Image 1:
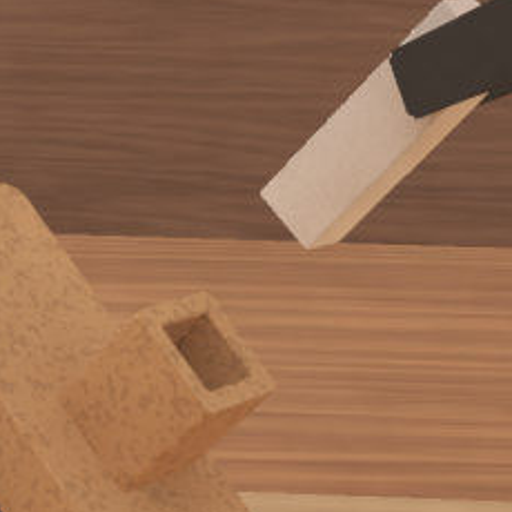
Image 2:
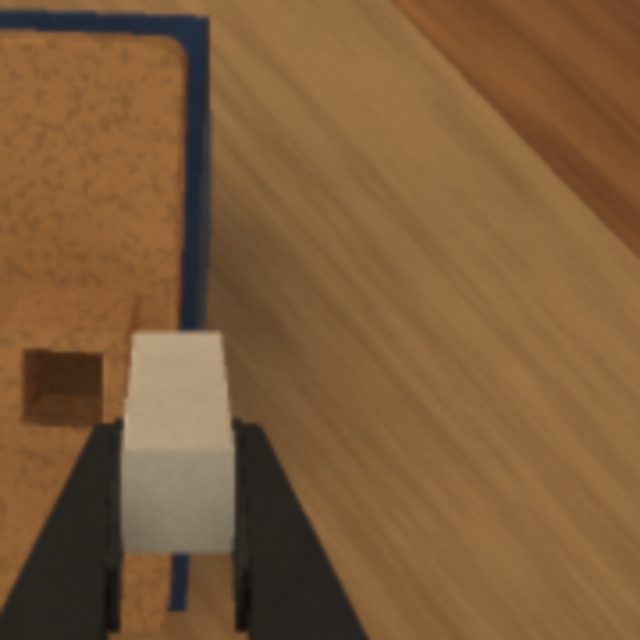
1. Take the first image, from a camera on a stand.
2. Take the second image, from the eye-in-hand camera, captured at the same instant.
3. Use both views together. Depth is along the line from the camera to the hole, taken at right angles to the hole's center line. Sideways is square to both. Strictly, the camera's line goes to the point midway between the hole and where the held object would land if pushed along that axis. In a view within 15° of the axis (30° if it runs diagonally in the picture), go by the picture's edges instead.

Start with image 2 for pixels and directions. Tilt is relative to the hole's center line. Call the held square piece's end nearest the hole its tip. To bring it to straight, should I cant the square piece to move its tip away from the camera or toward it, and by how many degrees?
Tip toward the camera, 3°
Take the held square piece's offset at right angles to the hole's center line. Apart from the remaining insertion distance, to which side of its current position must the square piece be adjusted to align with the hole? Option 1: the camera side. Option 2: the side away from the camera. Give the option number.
2
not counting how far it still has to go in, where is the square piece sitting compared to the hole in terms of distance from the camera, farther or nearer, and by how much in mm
nearer, 14.9 mm
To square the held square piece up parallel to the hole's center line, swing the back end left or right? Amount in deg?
3° left
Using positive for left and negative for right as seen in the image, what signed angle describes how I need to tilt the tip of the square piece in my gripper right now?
-3°
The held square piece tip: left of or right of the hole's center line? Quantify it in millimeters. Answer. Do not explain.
15.3 mm right
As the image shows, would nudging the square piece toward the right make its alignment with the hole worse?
Yes
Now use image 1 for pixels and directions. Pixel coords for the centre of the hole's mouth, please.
(208, 350)
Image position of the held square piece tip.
(300, 216)
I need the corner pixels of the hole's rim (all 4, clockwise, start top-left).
(162, 325), (208, 311), (254, 374), (209, 390)
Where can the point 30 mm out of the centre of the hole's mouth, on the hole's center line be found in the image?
(333, 229)
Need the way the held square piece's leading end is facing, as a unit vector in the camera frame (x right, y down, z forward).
[-0.57, 0.61, 0.55]
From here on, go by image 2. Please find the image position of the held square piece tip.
(177, 373)
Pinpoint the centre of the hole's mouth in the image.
(62, 390)
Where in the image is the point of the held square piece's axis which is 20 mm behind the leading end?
(177, 426)
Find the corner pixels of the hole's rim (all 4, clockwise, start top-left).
(21, 350), (103, 354), (102, 430), (22, 426)
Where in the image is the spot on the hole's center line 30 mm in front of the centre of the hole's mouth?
(26, 475)
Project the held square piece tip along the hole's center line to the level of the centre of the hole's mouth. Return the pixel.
(185, 334)
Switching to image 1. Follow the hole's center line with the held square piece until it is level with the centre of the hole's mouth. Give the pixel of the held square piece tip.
(236, 279)
